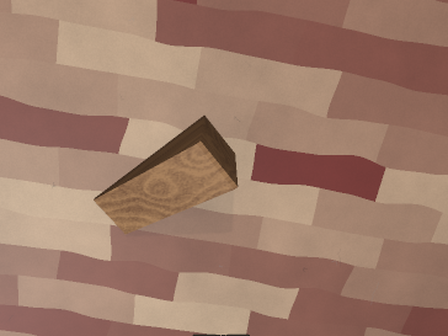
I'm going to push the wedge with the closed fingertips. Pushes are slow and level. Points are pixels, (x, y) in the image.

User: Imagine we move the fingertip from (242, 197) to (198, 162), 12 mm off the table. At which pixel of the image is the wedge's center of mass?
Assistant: (177, 174)

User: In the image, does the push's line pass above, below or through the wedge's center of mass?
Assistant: Above it

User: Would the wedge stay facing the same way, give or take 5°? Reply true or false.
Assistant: false
